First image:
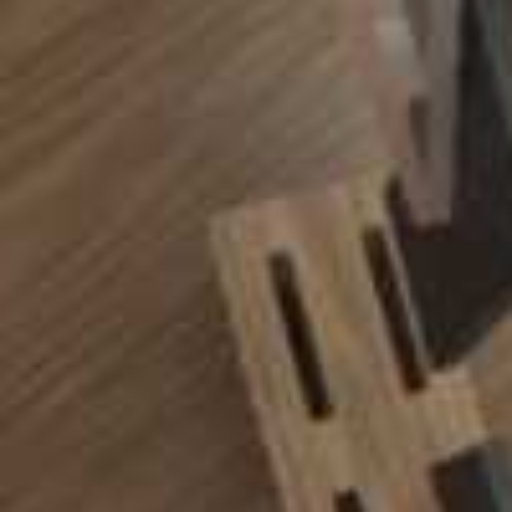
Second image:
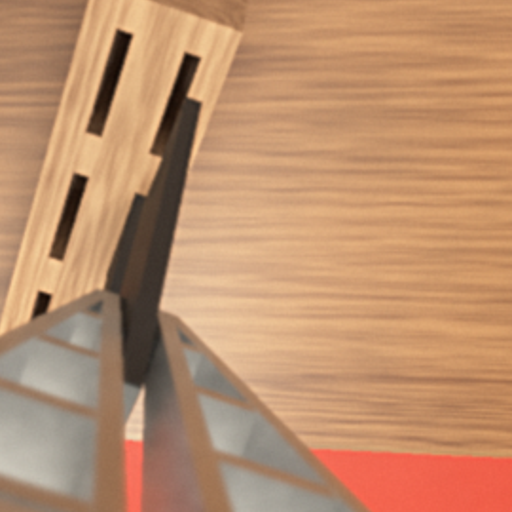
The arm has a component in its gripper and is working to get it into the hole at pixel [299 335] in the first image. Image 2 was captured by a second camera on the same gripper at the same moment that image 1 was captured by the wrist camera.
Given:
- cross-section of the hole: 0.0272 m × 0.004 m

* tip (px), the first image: x=418, y=282
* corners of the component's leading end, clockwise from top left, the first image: x=383, y=196, x=407, y=191, x=454, y=369, x=430, y=375
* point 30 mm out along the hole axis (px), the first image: x=304, y=300
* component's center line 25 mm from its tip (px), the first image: x=439, y=243
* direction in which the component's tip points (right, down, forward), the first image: [-0.22, 0.16, 0.96]
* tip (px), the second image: x=172, y=152
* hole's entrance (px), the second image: x=108, y=85
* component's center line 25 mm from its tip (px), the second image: x=156, y=220
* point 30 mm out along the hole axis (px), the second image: x=82, y=154
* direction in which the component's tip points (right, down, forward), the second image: [0.13, -0.58, 0.80]
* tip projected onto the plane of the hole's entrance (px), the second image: x=182, y=109
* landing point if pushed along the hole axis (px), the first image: x=405, y=304

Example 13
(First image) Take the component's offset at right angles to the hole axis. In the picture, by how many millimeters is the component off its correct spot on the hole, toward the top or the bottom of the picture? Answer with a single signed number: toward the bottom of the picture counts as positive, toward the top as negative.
-5.4 mm

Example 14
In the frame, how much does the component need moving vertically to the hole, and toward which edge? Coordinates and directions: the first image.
5.4 mm, toward the bottom edge

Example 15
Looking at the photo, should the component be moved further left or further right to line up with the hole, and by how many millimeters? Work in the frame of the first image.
Further left, 16.4 mm

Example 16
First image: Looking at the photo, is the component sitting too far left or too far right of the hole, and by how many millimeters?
Too far right, 16.4 mm

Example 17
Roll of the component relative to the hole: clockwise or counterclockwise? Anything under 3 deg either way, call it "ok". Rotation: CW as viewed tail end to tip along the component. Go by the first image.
ok

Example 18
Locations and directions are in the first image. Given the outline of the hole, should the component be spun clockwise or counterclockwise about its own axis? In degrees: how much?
1 deg counterclockwise
